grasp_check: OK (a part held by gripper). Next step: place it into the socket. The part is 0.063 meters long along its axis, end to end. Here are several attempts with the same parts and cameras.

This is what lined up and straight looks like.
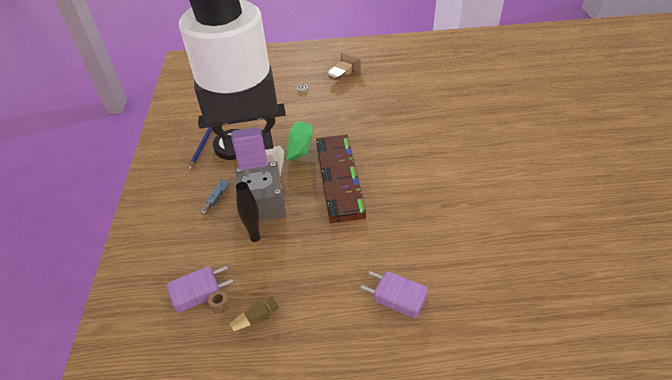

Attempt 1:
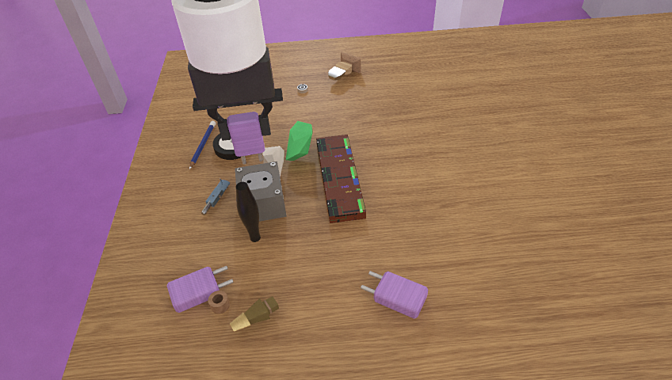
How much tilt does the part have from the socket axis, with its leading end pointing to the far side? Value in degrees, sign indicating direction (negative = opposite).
0

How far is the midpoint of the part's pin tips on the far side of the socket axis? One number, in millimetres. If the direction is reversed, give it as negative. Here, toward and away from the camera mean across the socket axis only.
0

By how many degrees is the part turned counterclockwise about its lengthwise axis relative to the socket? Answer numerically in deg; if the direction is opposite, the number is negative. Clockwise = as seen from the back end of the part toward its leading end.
0

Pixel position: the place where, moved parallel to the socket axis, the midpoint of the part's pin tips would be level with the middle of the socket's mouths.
(257, 180)

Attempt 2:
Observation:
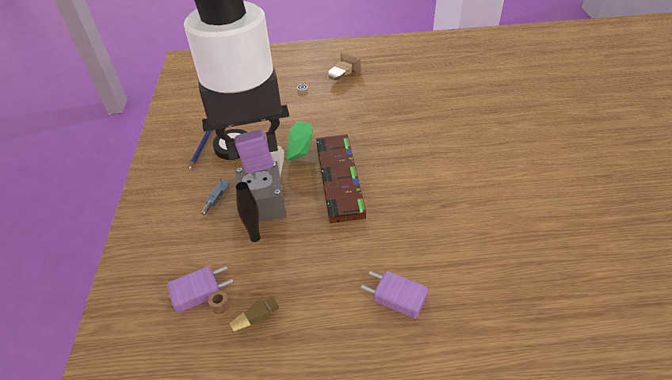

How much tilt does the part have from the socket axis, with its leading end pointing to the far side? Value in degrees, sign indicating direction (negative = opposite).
0

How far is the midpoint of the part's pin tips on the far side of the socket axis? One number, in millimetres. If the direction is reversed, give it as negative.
-3

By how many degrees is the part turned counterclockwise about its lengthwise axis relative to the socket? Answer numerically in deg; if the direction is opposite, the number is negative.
2

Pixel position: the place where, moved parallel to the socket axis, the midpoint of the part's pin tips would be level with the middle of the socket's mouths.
(264, 180)

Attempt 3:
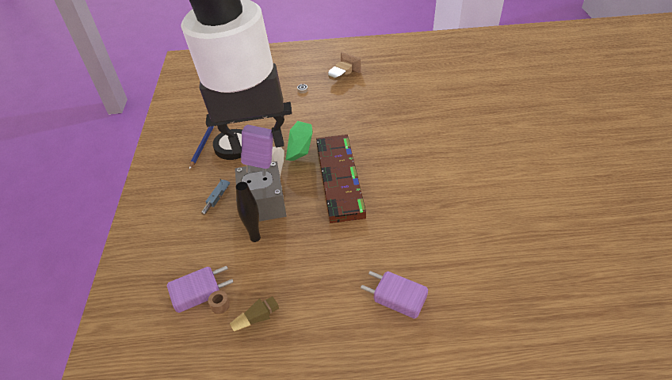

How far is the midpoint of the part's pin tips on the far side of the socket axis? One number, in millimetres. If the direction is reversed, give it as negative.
2

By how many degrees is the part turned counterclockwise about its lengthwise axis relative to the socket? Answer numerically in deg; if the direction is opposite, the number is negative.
-19

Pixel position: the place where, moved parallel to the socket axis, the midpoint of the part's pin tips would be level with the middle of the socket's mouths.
(257, 178)

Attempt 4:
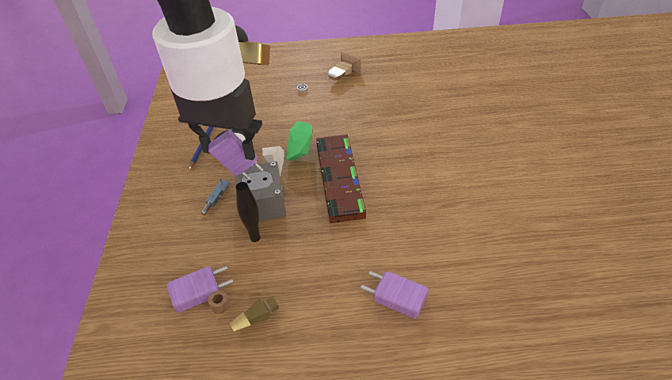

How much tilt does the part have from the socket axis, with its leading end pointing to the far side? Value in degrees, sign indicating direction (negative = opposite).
-9

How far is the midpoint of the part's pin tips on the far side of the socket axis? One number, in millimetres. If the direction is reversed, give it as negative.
0

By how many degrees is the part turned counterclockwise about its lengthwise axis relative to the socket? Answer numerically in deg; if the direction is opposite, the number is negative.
0

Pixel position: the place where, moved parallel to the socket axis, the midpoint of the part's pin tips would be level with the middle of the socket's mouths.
(257, 180)
